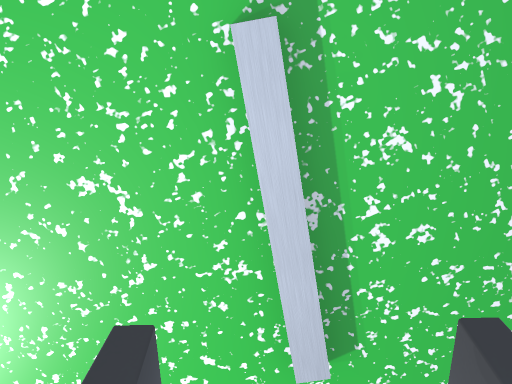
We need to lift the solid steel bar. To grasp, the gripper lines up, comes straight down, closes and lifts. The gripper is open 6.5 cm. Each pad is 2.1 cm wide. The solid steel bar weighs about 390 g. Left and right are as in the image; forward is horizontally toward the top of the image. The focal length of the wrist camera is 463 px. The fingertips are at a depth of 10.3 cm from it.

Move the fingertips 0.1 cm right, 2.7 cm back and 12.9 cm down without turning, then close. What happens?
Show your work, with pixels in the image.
Open fingertips: [213, 226] and [343, 223]
Their height above the table: 0.8 cm
Way in: clear.
The fingers overlap it by 0.6 cm from their tips.
Width at the pads: 2.1 cm
Once gripped, the pads press on it about 5° from head-on.
Weight: about 390 g
Center of mass: [286, 222], 0.1 cm horizontally from the middle of where it's gripped
The pads can hold that.
Answer: It's held firmly, and lifts cleanly.

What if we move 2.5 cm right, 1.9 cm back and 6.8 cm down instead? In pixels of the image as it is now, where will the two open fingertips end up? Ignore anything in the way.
[263, 277] and [436, 273]

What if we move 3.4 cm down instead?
[181, 281] and [405, 276]

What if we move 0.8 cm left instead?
[121, 363] and [414, 357]

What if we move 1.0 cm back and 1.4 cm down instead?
[172, 356] and [423, 350]

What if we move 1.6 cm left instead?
[87, 363] and [380, 357]

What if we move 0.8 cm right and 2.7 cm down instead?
[206, 293] and [440, 288]
